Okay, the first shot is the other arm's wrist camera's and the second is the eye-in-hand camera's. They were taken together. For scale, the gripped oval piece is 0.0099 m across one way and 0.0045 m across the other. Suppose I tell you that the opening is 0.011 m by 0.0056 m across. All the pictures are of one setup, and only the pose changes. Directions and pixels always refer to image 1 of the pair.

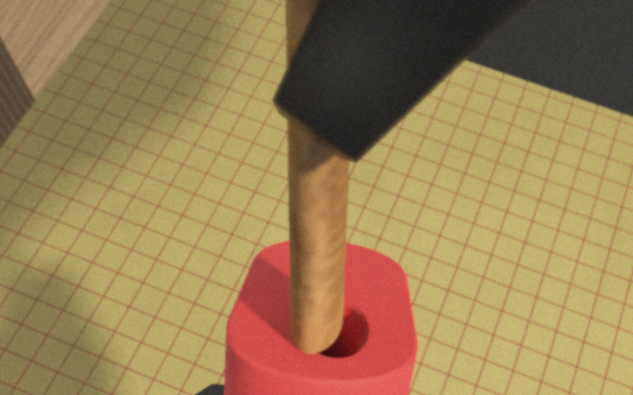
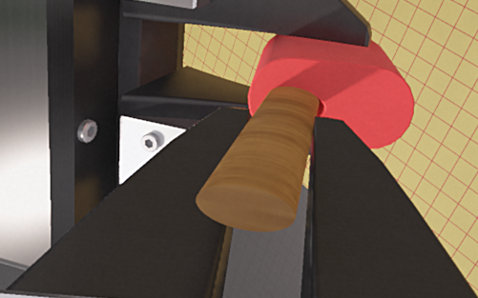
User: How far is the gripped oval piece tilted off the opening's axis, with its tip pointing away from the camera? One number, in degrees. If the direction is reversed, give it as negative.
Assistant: 5.2

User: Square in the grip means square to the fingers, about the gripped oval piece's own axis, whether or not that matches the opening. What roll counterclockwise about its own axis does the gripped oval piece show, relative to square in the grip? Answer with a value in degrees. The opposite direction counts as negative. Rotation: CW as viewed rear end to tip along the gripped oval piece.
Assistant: -3.9

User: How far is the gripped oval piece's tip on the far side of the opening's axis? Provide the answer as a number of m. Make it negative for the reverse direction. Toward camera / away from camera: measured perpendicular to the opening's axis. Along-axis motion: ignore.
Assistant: -0.0008

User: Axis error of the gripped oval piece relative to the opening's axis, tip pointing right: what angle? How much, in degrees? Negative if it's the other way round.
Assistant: 4.6
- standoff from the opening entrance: 0.0006 m

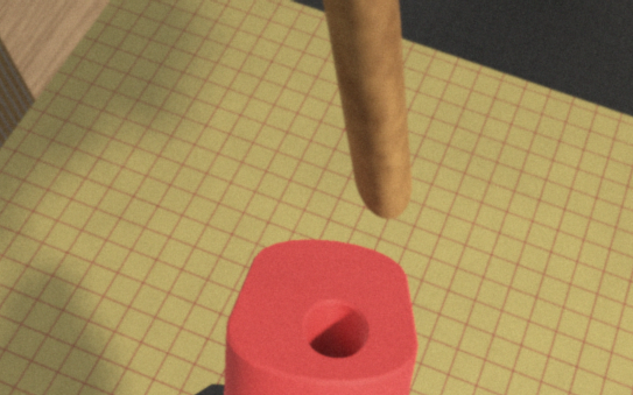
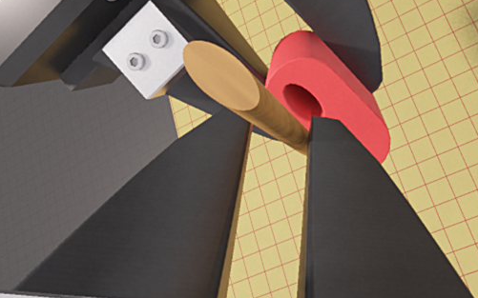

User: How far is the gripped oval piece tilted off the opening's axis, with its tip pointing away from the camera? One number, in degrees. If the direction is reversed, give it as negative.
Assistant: 30.1

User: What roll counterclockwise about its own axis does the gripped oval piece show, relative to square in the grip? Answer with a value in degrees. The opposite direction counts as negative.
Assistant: -34.9

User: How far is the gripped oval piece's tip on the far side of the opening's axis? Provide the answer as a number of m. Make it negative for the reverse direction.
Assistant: 0.0008

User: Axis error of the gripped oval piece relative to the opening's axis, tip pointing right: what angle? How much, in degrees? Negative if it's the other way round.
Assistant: 12.5
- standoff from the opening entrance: 0.0139 m

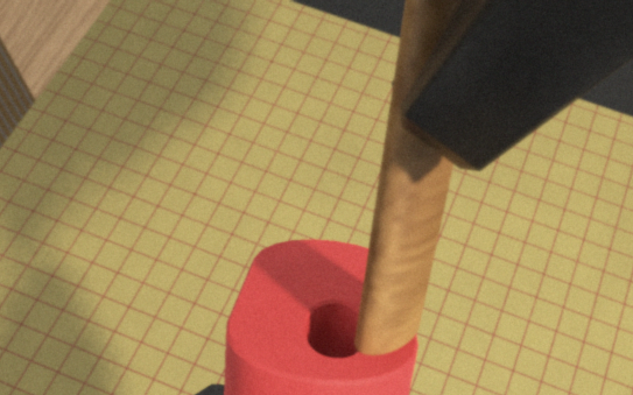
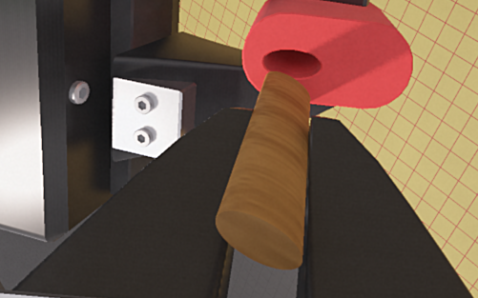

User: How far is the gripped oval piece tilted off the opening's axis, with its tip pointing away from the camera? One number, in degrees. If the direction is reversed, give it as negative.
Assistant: 1.7

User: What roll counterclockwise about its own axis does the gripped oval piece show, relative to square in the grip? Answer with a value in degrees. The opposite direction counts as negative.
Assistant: -28.1
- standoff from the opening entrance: 0.0003 m
